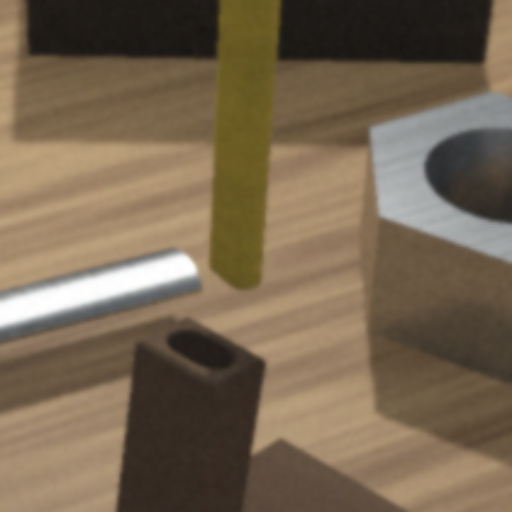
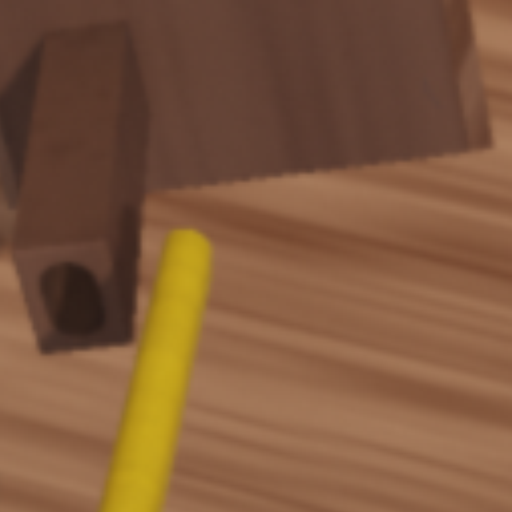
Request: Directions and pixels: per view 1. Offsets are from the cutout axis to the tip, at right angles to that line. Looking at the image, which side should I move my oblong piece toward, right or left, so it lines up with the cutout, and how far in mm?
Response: Left, 2 mm
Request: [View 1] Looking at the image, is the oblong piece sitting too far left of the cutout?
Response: No
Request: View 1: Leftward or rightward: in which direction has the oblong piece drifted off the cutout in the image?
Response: Rightward
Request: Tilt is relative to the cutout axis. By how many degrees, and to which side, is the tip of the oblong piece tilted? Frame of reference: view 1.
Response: 4° to the right
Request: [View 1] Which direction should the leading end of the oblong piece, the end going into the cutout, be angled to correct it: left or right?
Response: left
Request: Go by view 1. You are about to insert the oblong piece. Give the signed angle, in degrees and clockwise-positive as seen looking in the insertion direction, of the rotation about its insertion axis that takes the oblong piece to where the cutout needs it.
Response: -13°
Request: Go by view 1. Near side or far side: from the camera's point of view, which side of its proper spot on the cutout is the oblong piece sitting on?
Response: Far side
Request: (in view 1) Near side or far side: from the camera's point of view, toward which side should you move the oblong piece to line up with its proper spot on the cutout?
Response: Near side
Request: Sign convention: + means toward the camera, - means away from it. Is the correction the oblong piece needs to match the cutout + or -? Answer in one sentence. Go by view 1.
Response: The correction is +.
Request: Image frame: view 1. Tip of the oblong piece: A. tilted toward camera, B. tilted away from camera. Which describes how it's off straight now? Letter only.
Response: B
